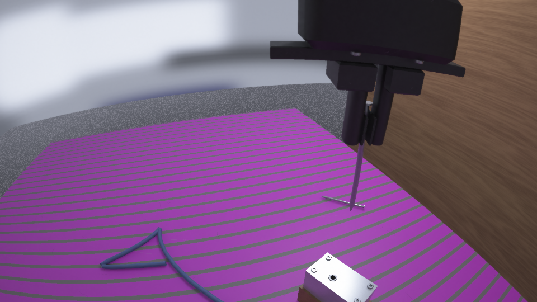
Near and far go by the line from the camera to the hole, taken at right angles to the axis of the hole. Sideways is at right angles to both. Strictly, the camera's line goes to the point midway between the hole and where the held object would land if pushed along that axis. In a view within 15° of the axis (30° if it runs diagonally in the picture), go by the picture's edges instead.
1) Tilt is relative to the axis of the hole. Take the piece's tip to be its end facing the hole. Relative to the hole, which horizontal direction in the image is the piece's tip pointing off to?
Right
